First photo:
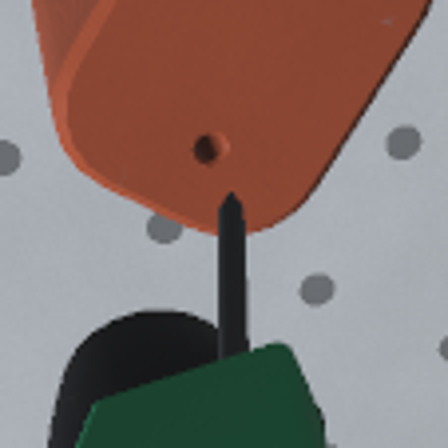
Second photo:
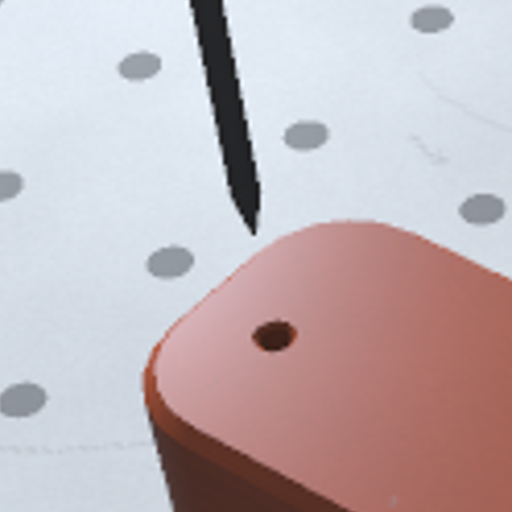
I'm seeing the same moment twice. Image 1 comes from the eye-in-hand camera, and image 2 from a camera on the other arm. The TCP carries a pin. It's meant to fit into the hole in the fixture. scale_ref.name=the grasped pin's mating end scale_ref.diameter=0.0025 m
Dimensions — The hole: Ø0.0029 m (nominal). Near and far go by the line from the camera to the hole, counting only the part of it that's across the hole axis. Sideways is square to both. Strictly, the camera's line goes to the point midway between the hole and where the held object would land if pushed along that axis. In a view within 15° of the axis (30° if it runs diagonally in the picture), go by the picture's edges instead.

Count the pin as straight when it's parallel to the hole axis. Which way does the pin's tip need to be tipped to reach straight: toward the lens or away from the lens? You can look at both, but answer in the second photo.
Away from the lens, by 10°.
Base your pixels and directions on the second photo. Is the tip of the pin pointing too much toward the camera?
Yes
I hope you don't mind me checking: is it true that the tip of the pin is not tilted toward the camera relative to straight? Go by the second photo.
No
